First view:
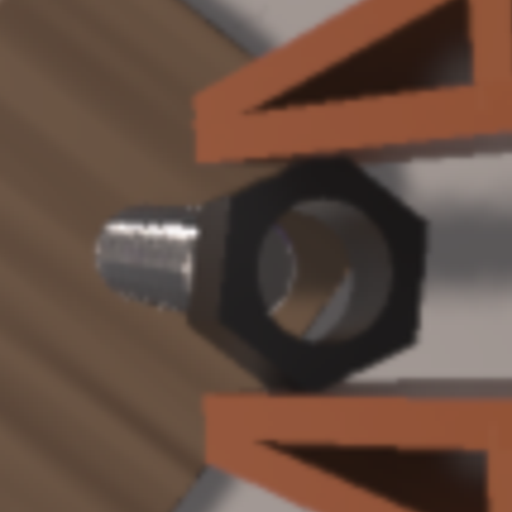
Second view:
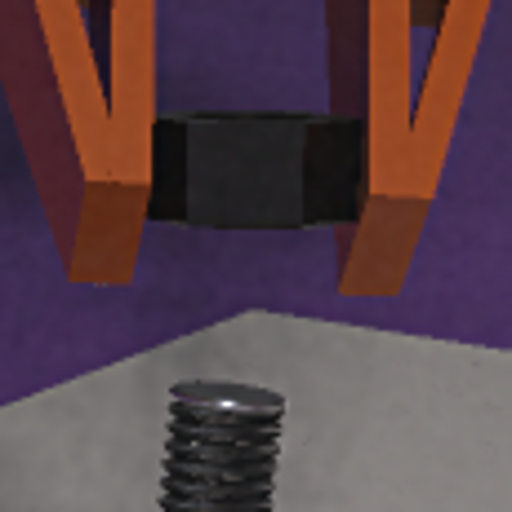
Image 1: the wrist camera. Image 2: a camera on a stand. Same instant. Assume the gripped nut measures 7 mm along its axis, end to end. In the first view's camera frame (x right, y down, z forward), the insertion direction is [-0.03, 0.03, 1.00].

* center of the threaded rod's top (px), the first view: (241, 268)
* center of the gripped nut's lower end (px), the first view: (288, 277)
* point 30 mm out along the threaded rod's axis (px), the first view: (382, 290)
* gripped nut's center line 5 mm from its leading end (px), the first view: (315, 273)
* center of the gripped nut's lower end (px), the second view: (250, 220)
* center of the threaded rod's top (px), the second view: (228, 391)
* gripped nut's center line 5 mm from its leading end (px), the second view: (250, 144)
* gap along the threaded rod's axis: 12 mm
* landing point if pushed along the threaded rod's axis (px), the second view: (230, 392)
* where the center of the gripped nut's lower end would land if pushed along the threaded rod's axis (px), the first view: (240, 270)

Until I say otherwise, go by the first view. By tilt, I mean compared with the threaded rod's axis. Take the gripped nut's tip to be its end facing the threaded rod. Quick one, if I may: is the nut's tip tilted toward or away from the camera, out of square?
Toward

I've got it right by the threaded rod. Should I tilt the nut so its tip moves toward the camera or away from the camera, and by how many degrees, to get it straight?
Tip away from the camera, 1.9°
